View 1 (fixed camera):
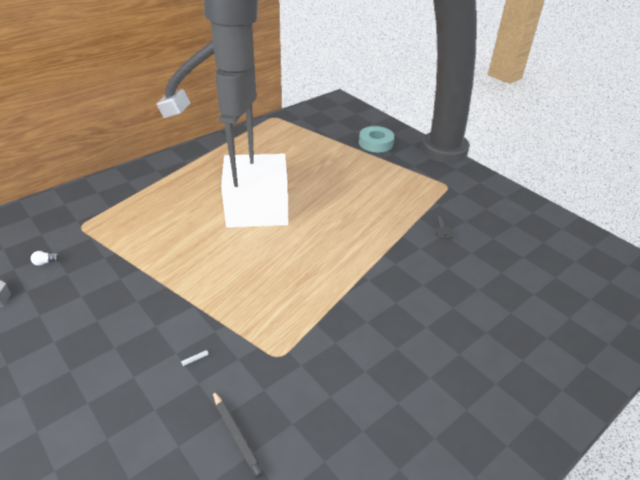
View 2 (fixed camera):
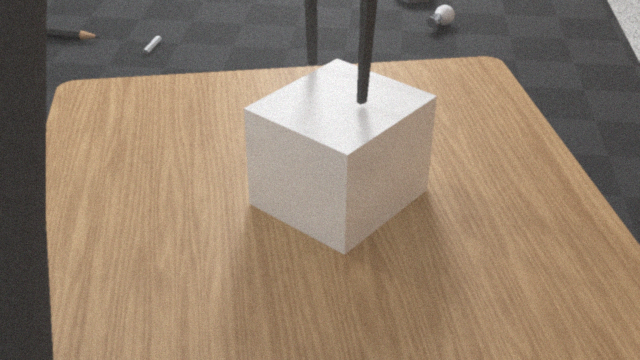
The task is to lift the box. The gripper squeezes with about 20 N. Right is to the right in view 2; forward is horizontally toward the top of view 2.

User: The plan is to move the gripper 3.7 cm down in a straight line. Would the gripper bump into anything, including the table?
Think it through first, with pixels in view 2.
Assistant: Path of the gripper's tip: (336, 82) to (335, 129)
Height above the table: 7.9 cm to 4.2 cm
After 0.3 cm, a finger hits the box at (364, 104).
Answer: Yes.
